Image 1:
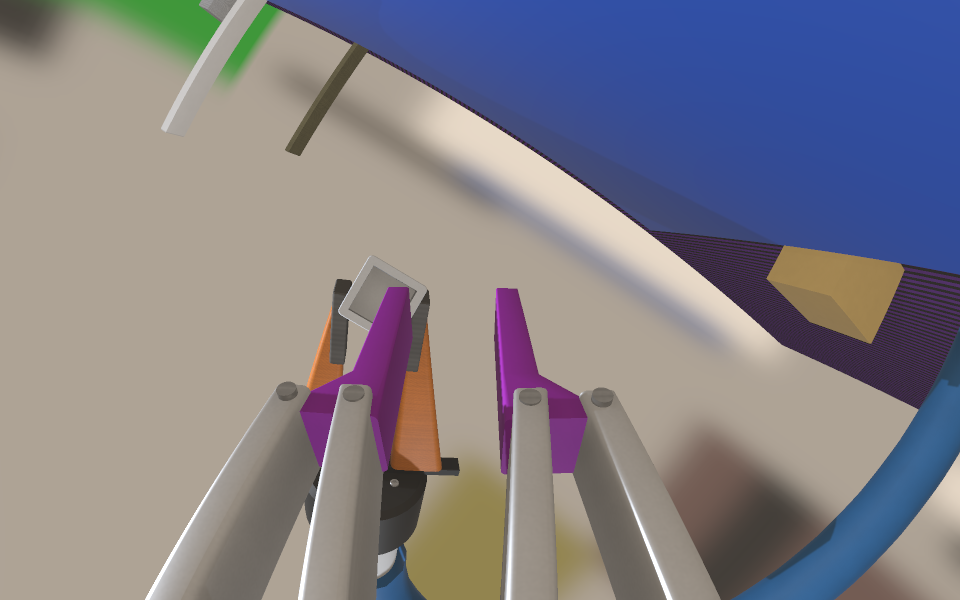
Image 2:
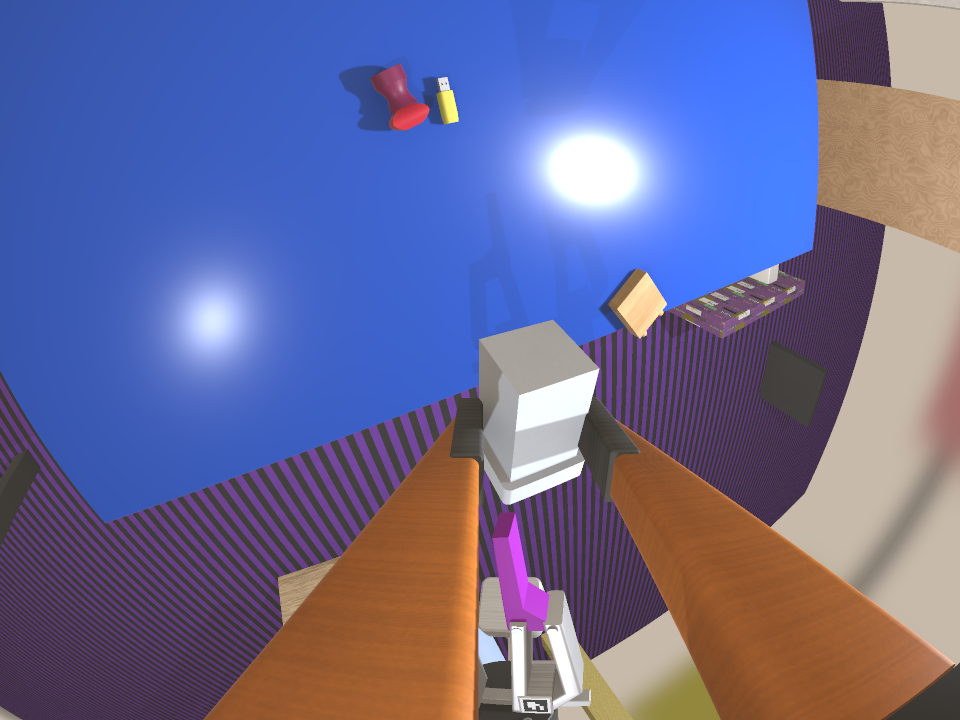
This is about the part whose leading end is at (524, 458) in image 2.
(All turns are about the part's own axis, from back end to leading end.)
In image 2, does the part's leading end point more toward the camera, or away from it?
away

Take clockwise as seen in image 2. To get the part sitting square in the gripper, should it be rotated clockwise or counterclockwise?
clockwise

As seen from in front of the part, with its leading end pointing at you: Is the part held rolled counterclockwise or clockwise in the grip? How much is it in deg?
clockwise, 24 degrees
